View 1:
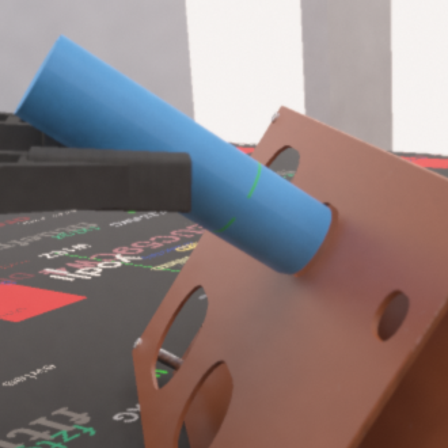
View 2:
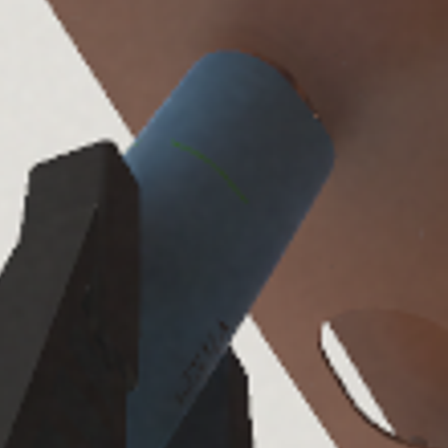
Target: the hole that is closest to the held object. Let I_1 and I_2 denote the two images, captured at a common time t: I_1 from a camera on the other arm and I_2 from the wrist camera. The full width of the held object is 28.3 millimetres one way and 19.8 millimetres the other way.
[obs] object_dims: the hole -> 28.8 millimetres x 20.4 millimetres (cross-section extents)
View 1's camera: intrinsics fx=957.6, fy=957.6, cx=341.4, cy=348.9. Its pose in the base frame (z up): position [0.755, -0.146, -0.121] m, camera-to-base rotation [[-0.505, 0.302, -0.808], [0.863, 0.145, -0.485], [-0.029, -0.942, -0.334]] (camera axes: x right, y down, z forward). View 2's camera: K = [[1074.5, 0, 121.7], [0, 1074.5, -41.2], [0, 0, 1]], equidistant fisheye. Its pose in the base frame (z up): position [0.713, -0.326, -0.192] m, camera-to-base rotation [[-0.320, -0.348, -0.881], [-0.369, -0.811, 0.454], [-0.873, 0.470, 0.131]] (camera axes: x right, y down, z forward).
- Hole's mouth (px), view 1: (311, 238)
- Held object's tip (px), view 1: (301, 240)
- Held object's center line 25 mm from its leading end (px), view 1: (220, 189)
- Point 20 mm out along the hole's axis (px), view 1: (247, 199)
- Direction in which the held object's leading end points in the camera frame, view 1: [0.79, 0.46, 0.41]
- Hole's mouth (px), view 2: (262, 119)
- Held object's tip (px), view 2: (261, 122)
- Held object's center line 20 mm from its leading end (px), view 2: (203, 207)
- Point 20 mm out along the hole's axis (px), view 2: (210, 206)
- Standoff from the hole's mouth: 2 mm
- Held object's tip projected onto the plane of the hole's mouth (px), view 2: (267, 112)
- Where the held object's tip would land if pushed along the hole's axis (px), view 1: (309, 245)
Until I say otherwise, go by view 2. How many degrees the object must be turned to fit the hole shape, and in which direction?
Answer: 14° clockwise
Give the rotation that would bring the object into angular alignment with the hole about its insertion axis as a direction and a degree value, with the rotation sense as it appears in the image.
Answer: clockwise 14 deg
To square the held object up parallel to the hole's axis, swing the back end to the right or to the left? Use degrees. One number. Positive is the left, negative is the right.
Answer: -2
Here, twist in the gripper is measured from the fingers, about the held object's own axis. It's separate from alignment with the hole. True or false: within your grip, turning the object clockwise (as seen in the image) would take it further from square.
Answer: False
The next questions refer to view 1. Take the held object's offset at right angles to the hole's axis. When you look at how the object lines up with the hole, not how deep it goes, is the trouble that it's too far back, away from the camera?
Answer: No
